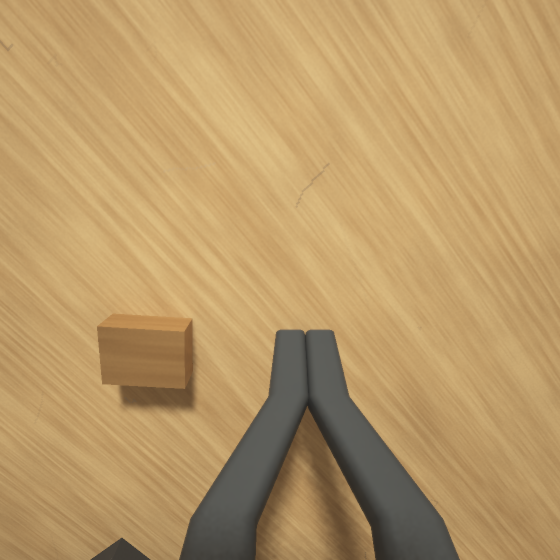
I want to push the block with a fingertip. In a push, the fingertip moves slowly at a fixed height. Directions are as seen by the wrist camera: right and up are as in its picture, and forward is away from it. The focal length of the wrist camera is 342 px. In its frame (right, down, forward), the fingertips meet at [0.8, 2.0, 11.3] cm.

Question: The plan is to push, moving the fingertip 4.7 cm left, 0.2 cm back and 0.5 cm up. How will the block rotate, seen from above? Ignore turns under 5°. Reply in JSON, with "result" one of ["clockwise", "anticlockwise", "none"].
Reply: {"result": "anticlockwise"}
